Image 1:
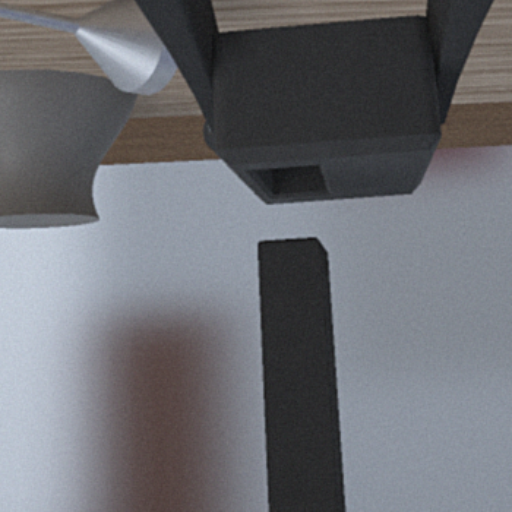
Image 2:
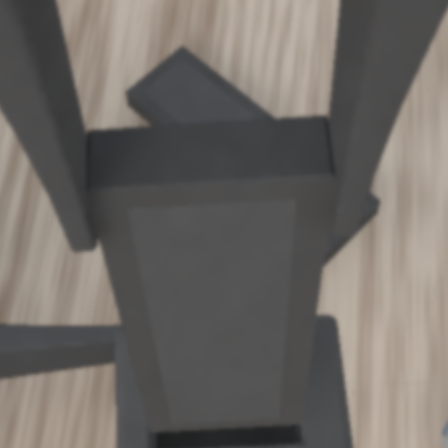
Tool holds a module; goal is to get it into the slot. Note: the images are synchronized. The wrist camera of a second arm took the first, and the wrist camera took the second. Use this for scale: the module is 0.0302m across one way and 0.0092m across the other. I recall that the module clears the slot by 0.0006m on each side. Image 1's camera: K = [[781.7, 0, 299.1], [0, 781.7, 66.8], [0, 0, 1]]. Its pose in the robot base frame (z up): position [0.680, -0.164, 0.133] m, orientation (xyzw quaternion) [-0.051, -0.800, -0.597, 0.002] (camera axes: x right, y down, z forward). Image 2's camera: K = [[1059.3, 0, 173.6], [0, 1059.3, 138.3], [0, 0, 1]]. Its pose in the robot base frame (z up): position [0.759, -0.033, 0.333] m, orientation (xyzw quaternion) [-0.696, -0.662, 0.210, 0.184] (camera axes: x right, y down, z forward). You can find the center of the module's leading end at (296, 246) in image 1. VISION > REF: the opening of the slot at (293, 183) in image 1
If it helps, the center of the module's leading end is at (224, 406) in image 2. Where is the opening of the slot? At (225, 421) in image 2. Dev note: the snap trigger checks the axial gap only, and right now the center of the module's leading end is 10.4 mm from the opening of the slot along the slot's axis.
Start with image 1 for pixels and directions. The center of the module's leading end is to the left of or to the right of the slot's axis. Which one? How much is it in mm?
0 mm
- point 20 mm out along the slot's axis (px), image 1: (300, 306)
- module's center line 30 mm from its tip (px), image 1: (307, 443)
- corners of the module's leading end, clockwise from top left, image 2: (151, 390), (295, 382), (299, 422), (152, 430)
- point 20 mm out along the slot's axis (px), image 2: (223, 389)
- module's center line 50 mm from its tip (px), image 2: (218, 307)
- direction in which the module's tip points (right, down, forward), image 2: [0.06, 0.53, 0.85]
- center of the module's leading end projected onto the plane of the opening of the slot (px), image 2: (225, 422)
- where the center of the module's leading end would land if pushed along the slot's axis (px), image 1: (292, 183)
